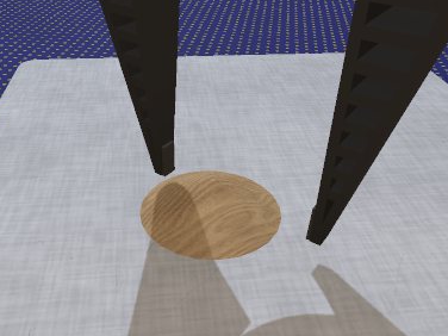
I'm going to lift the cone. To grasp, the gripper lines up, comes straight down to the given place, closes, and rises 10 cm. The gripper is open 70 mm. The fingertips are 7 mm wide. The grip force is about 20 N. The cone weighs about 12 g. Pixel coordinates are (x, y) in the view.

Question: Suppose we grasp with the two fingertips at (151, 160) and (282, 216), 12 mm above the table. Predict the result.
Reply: It slips out of the fingers as they lift.
